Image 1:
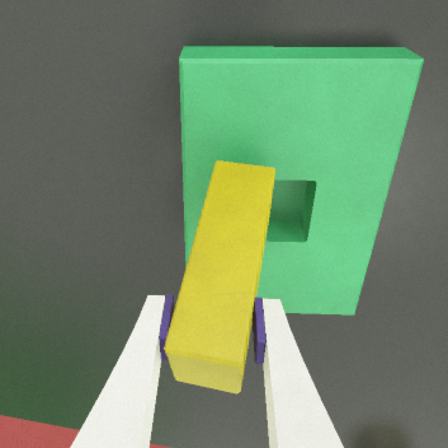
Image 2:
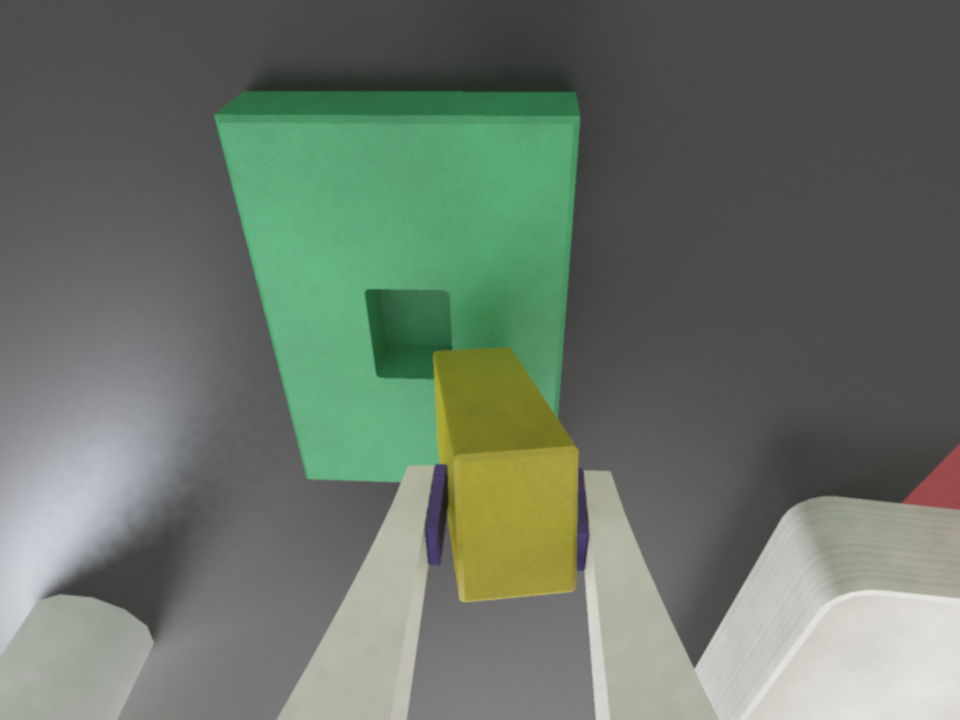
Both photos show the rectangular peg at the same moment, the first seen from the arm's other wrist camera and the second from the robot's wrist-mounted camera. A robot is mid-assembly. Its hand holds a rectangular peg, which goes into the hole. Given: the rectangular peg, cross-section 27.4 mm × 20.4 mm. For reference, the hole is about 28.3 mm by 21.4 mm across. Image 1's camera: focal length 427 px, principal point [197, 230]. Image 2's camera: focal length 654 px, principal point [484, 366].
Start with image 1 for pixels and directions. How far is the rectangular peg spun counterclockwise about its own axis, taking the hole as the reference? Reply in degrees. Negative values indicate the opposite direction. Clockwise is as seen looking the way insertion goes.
0.0

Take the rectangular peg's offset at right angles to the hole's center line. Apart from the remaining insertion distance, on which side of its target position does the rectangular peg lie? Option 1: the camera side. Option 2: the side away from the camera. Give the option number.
1

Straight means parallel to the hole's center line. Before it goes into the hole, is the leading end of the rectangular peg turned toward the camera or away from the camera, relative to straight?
toward

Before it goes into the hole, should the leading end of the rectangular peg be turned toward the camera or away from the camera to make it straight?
away

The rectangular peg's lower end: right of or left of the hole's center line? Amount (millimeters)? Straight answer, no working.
left, 13.4 mm

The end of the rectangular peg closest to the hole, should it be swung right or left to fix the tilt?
It should be swung left.

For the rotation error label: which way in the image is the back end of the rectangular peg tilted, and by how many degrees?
Left, 14.4°
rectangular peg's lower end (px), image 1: [244, 188]
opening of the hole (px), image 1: [284, 212]
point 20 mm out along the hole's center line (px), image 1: [291, 242]
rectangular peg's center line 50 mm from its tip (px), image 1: [217, 315]
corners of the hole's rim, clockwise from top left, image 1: [259, 179], [317, 180], [307, 242], [254, 241]
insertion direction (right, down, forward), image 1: [0.05, -0.56, 0.83]
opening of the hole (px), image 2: [411, 336]
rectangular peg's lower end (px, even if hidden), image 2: [474, 398]
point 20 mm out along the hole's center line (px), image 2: [398, 384]
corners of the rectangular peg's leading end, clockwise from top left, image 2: [436, 353], [508, 349], [509, 440], [441, 445]
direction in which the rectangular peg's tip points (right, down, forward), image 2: [-0.12, -0.27, 0.95]
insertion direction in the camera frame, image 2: [0.05, -0.61, 0.79]
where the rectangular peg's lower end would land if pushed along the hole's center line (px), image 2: [475, 380]
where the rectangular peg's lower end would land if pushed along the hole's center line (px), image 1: [243, 179]
